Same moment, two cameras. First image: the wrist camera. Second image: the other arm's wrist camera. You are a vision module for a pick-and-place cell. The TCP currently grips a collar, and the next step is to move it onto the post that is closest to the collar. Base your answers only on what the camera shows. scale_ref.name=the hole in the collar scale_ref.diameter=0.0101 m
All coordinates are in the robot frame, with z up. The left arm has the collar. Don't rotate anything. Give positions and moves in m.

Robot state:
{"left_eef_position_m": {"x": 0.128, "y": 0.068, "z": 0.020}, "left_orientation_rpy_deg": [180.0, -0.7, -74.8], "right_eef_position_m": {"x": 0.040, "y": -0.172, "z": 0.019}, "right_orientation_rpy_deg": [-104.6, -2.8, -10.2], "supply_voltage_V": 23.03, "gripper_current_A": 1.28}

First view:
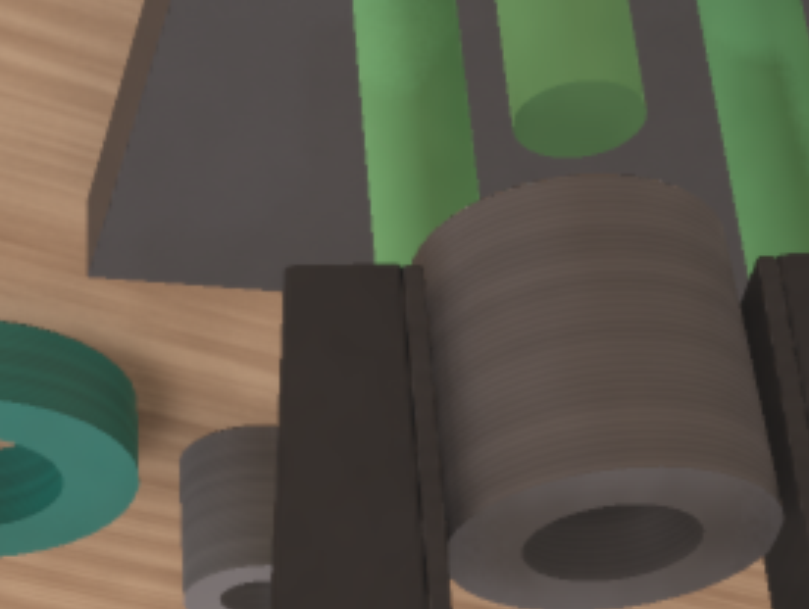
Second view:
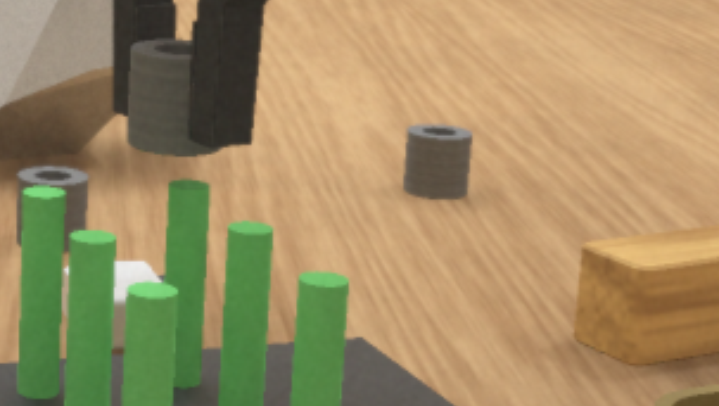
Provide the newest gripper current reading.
1.28 A
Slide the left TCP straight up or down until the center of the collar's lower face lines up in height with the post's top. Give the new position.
{"x": 0.128, "y": 0.068, "z": 0.012}
